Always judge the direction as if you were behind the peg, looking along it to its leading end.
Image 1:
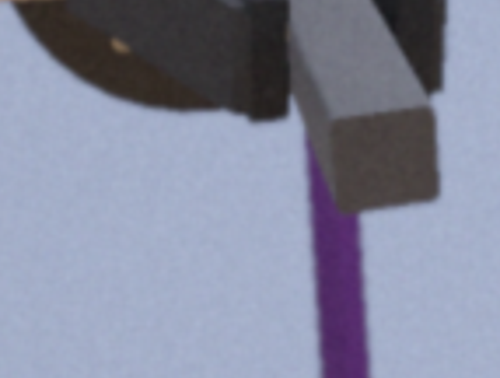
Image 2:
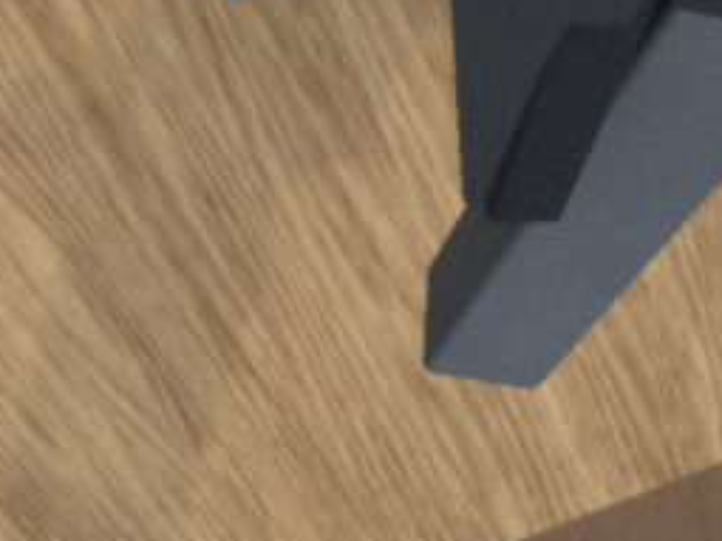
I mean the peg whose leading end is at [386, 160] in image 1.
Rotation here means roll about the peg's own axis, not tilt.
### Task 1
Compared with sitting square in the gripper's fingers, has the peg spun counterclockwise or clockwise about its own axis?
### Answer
Clockwise
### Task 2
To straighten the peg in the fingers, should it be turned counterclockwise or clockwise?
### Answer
Counterclockwise
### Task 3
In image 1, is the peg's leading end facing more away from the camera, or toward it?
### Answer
Toward
